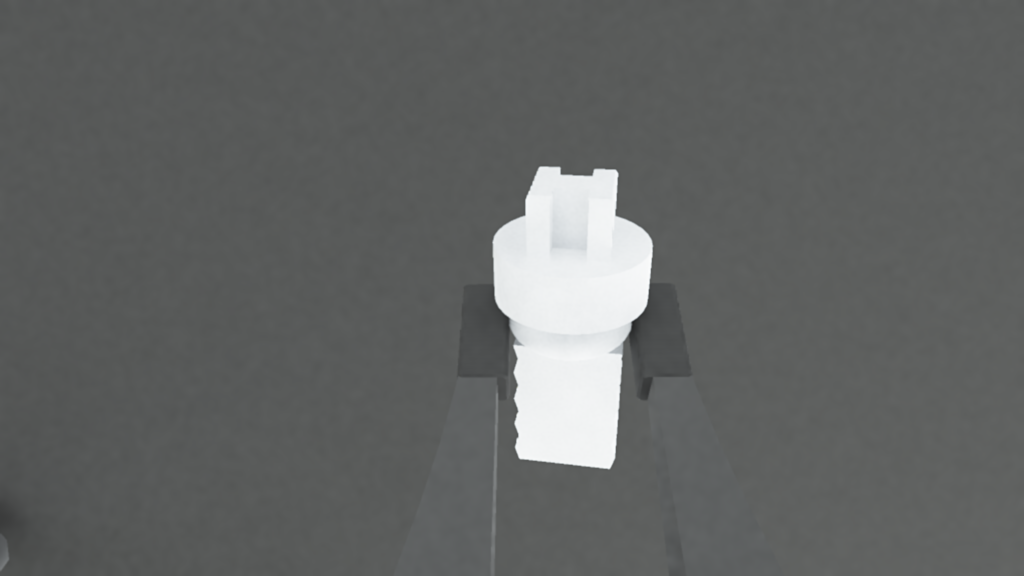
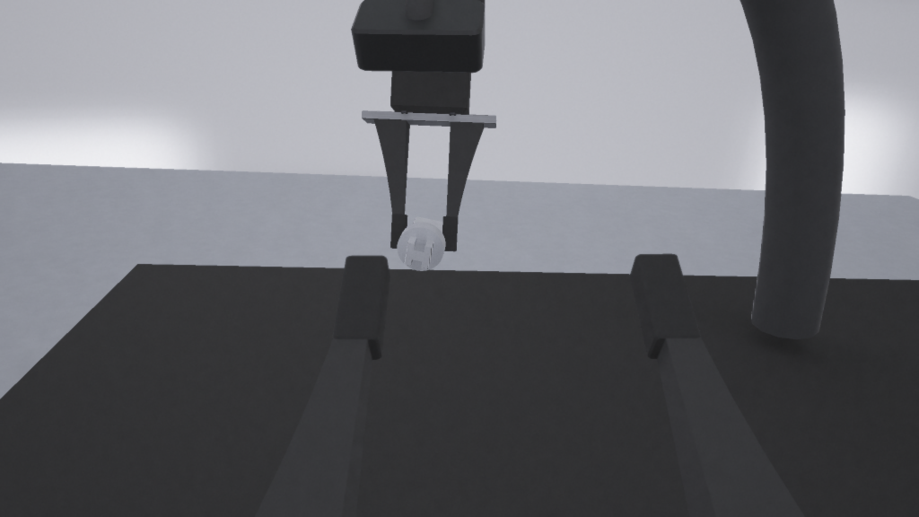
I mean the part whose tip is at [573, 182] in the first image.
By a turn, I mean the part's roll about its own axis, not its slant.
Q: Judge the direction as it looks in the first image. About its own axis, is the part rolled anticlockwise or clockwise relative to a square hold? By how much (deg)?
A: Clockwise, 9 degrees

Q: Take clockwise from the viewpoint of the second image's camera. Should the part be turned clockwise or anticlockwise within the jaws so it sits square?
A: Anticlockwise

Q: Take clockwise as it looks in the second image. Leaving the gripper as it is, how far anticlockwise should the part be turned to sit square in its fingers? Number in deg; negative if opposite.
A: 9
